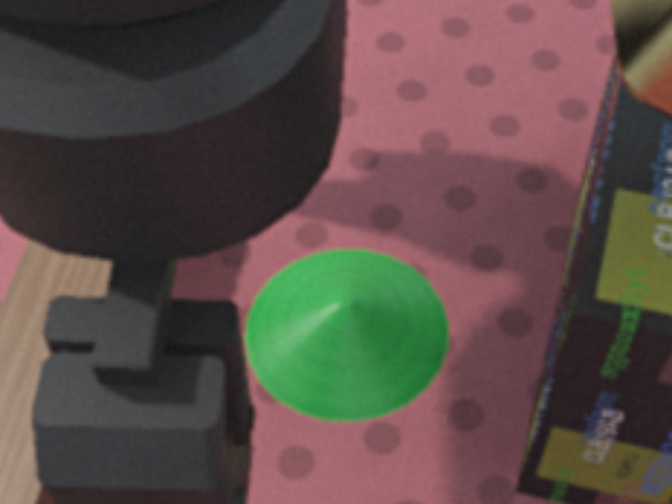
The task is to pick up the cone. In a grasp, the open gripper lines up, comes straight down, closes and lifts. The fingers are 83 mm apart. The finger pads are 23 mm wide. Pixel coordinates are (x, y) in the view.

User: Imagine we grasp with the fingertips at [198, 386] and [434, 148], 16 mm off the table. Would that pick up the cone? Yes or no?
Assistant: No
